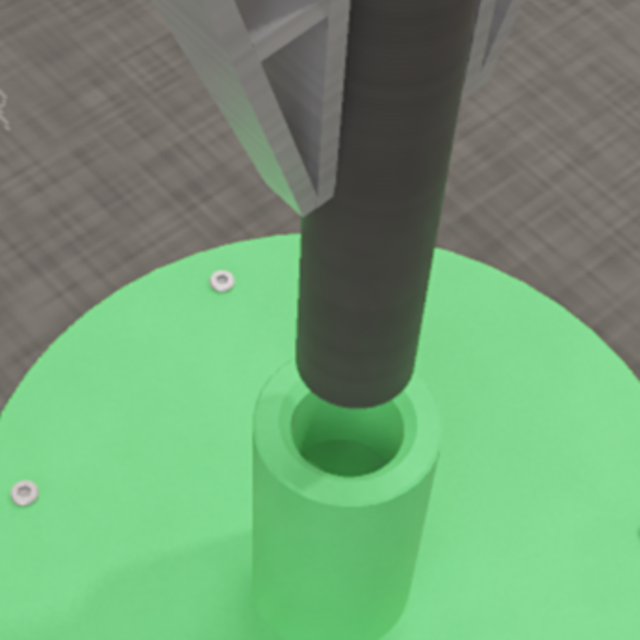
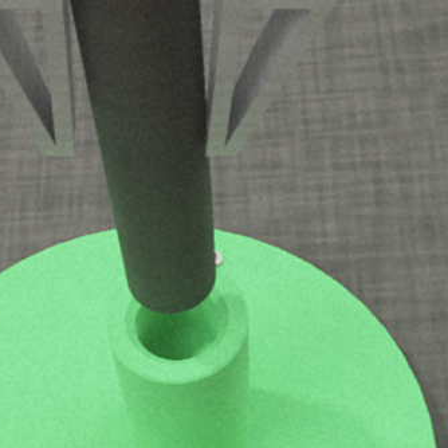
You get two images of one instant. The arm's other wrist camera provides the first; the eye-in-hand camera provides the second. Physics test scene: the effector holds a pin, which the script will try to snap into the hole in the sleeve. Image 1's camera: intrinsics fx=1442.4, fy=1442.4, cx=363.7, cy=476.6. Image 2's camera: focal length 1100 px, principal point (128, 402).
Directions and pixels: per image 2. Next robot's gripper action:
It's lined up and straight, so guide it straight in.
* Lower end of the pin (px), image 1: (355, 358)
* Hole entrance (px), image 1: (348, 421)
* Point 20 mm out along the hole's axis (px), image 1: (359, 319)
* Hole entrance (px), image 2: (176, 318)
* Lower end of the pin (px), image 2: (171, 274)
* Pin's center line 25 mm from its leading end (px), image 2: (157, 169)
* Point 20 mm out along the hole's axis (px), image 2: (167, 248)
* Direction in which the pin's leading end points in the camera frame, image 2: [0.10, 0.43, 0.90]
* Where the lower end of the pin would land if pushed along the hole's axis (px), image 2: (176, 317)
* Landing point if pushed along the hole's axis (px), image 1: (348, 422)
